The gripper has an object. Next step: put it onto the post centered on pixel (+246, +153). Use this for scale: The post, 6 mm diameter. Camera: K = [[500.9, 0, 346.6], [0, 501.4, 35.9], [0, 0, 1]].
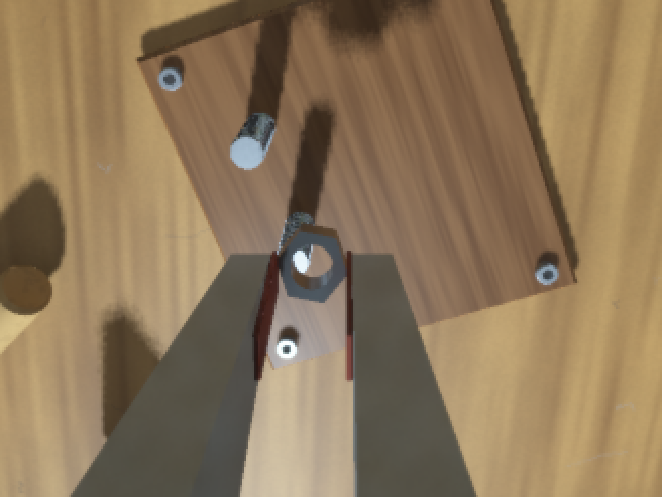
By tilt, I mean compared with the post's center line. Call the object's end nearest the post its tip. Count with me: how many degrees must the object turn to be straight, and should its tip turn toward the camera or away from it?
16.9 degrees, toward the camera.
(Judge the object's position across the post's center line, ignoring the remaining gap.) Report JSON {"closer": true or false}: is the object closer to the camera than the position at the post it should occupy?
{"closer": false}
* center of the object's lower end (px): (313, 255)
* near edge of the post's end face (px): (251, 137)
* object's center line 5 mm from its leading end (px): (311, 266)
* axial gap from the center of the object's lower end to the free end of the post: 5.1 mm
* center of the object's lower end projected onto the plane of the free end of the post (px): (316, 237)
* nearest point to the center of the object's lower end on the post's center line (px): (239, 167)
